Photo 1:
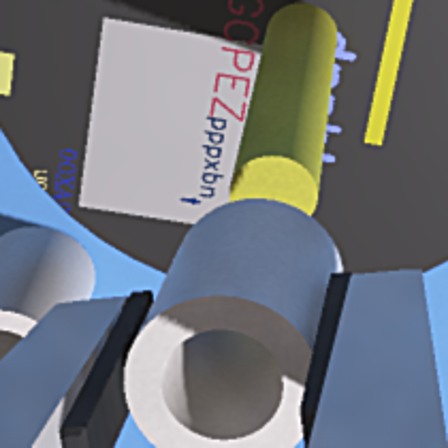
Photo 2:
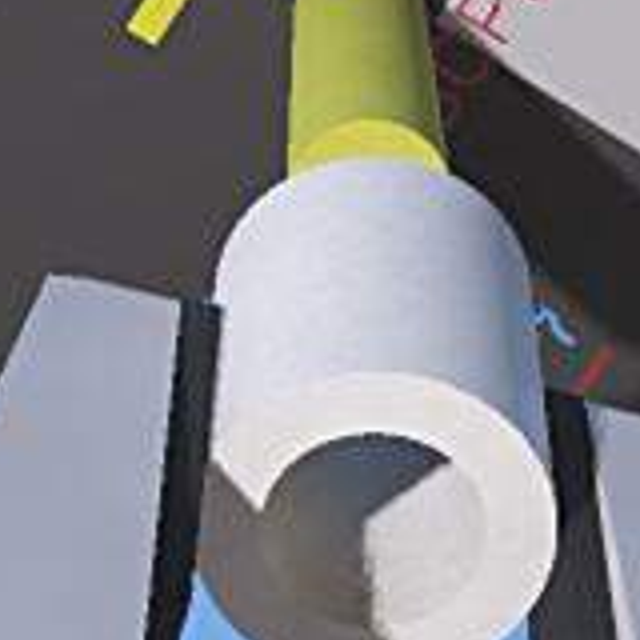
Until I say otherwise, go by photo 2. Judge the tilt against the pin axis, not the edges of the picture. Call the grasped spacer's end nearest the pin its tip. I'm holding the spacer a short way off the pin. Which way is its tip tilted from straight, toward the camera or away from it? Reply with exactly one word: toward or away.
toward
